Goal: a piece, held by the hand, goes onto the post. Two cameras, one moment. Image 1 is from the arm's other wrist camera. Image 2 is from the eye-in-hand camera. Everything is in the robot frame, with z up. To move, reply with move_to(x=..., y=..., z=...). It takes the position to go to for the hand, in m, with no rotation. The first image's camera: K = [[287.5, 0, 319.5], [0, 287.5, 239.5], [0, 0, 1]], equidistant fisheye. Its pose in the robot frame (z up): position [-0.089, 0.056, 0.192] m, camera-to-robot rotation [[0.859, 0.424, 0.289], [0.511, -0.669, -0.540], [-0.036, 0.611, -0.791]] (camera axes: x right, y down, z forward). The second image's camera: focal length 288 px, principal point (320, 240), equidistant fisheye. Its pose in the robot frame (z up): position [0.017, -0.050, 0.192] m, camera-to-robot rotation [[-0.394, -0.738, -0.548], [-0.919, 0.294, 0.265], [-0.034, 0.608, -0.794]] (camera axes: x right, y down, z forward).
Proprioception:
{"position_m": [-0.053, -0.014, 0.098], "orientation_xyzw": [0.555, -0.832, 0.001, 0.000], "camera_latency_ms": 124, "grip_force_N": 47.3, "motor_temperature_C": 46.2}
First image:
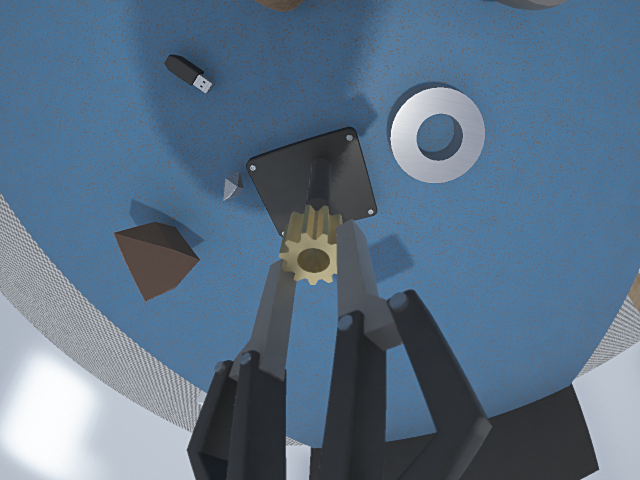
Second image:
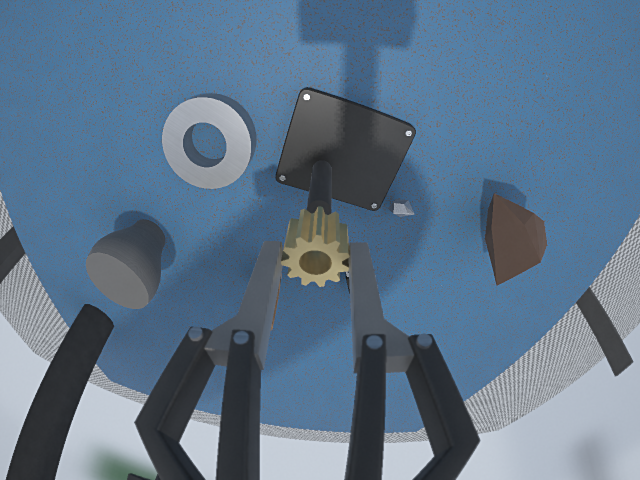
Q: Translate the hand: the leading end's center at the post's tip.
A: move_to(x=-0.053, y=-0.014, z=0.079)
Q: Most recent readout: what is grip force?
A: 47.3 N
